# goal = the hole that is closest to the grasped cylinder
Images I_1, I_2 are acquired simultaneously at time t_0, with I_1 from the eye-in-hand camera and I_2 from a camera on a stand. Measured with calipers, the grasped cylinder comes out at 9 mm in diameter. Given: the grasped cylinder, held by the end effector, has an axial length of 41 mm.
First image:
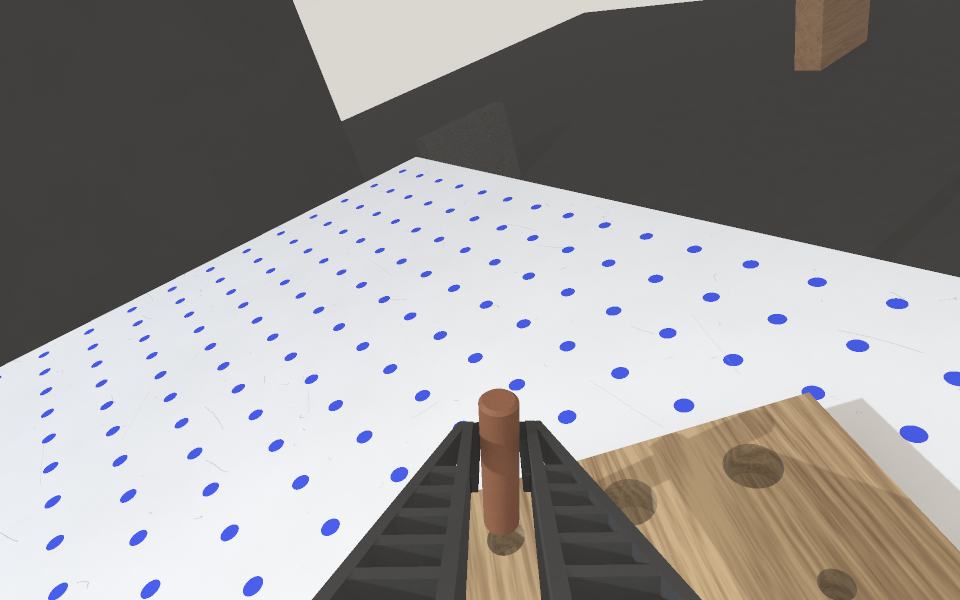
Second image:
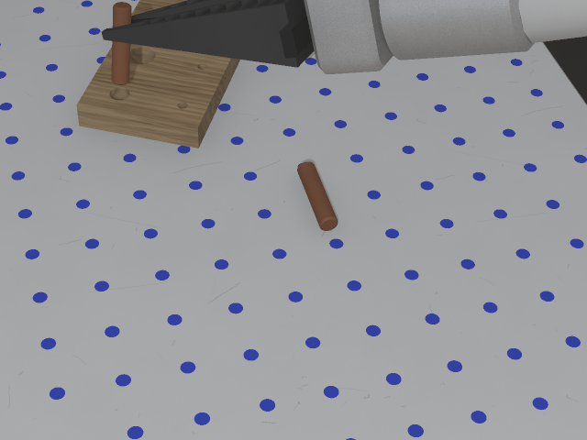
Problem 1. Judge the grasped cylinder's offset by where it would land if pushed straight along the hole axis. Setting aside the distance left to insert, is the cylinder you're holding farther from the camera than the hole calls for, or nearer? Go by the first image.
Nearer
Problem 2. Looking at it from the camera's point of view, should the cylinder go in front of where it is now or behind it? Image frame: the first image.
behind
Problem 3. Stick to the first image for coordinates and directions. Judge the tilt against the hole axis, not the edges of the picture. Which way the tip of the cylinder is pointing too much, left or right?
It points too much to the left.
